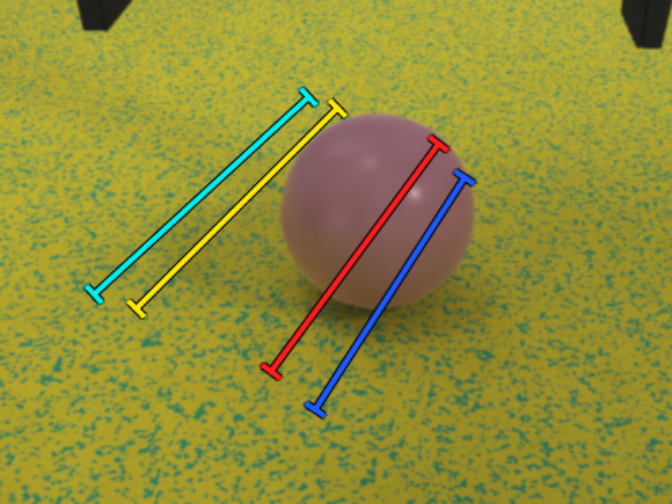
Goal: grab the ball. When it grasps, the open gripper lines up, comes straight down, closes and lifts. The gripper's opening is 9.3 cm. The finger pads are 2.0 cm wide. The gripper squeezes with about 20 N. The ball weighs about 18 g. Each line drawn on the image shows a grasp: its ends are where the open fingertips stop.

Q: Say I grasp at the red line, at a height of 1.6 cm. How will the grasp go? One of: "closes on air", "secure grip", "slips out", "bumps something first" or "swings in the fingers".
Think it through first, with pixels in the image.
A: Open fingertips: (271, 371) and (438, 143)
Way in: clear.
The fingers overlap it by 2.3 cm from their tips.
Width at the pads: 3.7 cm
Once gripped, the pads press on it head-on.
Weight: about 18 g
Center of mass: (378, 211), 0.1 cm horizontally from the middle of where it's gripped
The pads can hold that.
Answer: secure grip
